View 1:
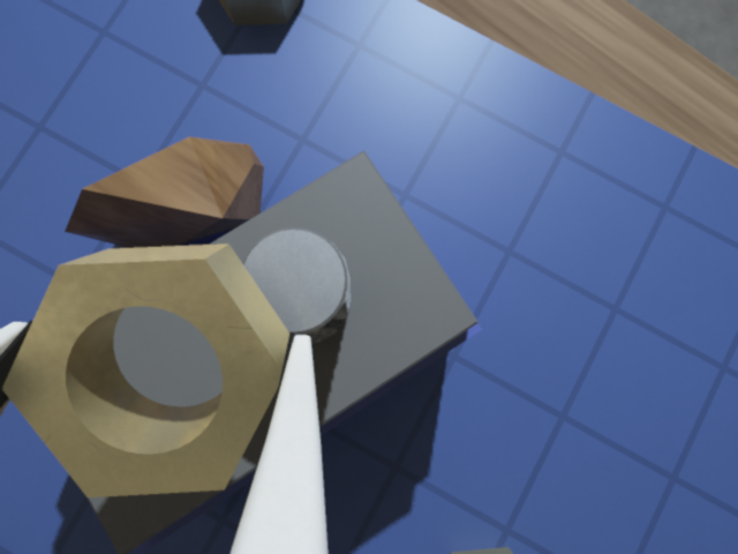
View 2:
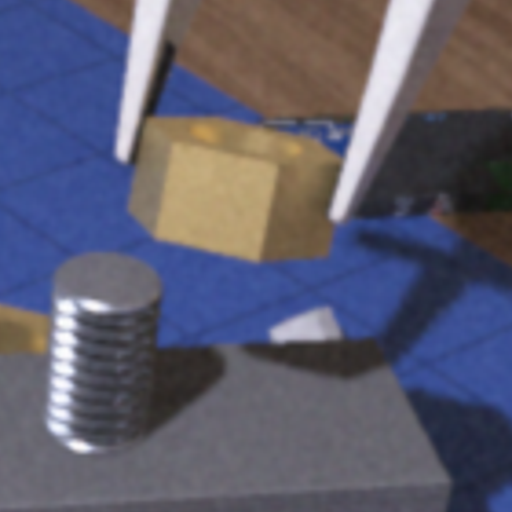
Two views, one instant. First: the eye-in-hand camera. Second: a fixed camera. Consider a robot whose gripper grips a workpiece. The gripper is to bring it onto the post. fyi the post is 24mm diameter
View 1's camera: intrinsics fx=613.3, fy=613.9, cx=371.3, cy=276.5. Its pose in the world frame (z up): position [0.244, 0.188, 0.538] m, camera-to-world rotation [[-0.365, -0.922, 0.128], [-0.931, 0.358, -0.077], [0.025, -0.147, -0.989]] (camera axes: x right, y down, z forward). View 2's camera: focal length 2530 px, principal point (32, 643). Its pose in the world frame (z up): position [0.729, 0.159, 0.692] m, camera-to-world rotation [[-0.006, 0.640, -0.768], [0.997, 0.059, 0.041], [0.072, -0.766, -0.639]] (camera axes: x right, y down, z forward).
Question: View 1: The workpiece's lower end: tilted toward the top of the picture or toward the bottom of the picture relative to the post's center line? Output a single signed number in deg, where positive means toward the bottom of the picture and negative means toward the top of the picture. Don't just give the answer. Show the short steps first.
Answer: Lower end at (178, 345)
20 mm back along its center line: (145, 380)
If it were straight, that would be at (142, 341)
The difference has a component of 39.5 px toward the bottom of the picture
At about 6.35 px/mm, that's 39.5 / 6.35 = 6.2 mm
Its tail end leans asin(6.2 / 20) = 18° that way, so its lower end points toward the top of the picture
Answer: -18
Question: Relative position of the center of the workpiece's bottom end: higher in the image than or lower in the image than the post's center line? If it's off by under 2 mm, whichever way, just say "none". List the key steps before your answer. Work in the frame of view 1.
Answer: Lower end at (178, 345), post at (293, 280)
Gap along the axis ≈ 9.3 mm
Pushed straight on, it lands at (191, 347)
Its miss has a component of 67.6 px toward the bottom of the picture
Scale that way ≈ 4.79 px/mm
Offset = 67.6 / 4.79 = 14.1 mm
Answer: Lower
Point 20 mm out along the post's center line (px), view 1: (281, 264)
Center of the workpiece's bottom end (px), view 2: (226, 234)
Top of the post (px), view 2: (108, 278)
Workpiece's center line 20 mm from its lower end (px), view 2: (245, 141)
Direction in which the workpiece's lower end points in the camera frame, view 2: [-0.16, 0.91, 0.37]
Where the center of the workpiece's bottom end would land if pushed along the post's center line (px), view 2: (221, 272)
